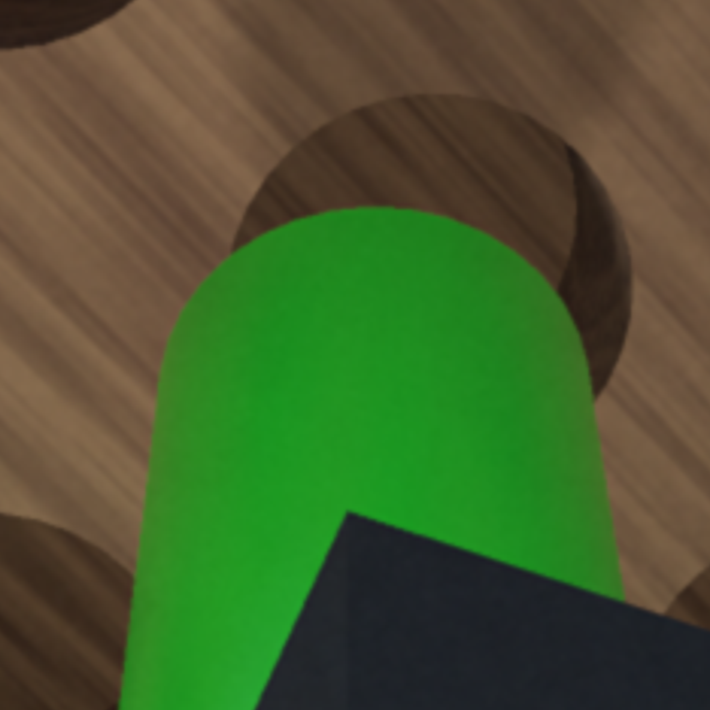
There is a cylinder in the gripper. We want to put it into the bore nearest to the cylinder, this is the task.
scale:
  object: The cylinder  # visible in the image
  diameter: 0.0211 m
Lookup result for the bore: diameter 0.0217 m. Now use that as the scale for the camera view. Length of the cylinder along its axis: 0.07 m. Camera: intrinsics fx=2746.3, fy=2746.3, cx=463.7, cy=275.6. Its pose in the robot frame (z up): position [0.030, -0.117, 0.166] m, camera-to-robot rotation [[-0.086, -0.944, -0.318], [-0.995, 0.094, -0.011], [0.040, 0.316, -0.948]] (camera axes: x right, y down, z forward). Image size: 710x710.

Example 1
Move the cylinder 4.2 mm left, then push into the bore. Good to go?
Not yet. That move goes the wrong way. Tilt the cylinder's back end 9° right and 11° toward the camera, pivoting on its tip. Shift the cylinder 4.2 mm right. Then guide it straight in.

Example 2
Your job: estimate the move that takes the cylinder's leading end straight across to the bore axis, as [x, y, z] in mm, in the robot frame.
[1.5, -4.0, -0.4]

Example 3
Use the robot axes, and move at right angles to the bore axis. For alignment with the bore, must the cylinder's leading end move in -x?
No

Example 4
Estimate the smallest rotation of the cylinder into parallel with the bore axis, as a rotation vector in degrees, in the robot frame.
[6, 13, 1]
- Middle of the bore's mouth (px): x=430, y=295
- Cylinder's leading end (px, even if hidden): x=374, y=380
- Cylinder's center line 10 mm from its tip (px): x=376, y=487
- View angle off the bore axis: 16°
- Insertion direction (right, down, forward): [-0.12, -0.24, 0.96]
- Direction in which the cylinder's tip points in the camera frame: [-0.04, -0.46, 0.89]

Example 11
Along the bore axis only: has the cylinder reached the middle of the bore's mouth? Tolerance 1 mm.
No
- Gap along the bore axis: 9.1 mm
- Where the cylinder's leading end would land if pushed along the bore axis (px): x=358, y=331
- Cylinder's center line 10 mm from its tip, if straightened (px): x=393, y=441
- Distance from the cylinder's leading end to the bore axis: 4.3 mm
